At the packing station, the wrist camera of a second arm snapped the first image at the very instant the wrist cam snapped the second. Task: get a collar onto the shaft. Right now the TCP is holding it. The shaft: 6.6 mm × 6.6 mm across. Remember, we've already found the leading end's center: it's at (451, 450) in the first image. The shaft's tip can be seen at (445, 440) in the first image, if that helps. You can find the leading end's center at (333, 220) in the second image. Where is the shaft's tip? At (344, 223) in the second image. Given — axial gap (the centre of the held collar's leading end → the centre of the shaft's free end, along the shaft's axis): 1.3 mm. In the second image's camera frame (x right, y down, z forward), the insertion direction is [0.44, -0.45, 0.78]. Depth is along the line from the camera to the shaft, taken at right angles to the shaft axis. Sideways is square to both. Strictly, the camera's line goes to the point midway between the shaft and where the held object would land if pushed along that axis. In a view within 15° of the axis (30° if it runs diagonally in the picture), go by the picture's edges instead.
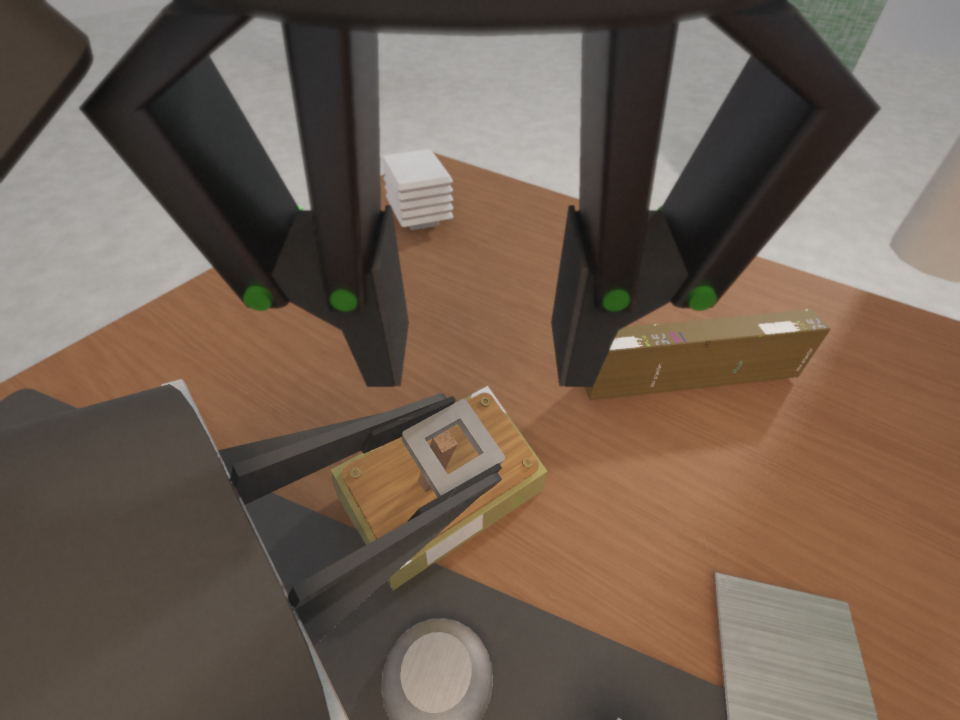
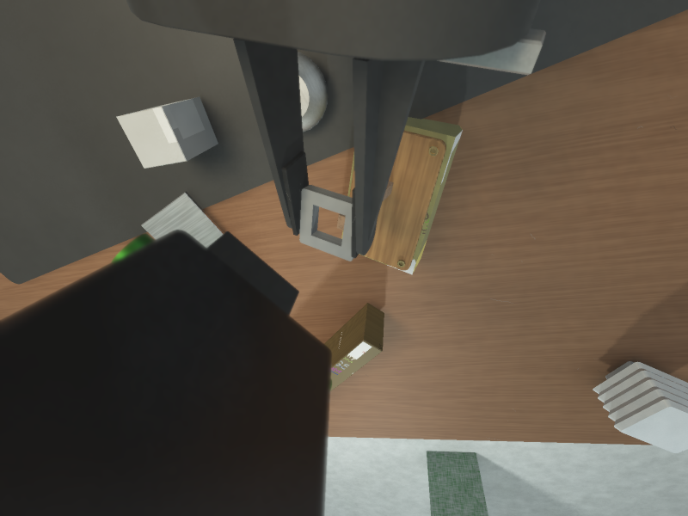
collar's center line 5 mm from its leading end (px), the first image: (454, 446)
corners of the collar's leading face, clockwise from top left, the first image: (399, 438), (461, 404), (502, 463), (440, 502)
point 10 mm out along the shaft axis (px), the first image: (449, 430)
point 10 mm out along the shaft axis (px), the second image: (333, 233)
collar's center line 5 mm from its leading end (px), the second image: (328, 225)
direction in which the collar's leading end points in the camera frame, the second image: [0.43, -0.46, 0.78]
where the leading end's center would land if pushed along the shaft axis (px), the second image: (334, 219)
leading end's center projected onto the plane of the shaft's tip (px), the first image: (451, 452)
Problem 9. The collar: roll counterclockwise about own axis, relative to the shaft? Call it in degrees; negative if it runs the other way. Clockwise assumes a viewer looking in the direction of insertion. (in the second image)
+1
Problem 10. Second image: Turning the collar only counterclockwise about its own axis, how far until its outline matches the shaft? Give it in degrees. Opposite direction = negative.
-1
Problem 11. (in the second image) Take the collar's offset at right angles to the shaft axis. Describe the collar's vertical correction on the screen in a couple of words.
Move it down
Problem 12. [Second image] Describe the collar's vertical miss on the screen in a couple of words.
Too far up
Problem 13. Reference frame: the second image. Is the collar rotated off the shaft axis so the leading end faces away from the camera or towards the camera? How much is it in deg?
0°
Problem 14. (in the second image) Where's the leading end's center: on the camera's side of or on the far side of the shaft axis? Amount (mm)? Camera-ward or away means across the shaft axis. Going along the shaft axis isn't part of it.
far side, 2.4 mm
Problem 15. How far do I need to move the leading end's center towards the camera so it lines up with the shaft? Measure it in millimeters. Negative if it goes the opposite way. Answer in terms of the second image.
+2.4
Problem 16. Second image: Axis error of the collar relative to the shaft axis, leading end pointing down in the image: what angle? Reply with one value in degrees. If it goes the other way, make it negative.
-1
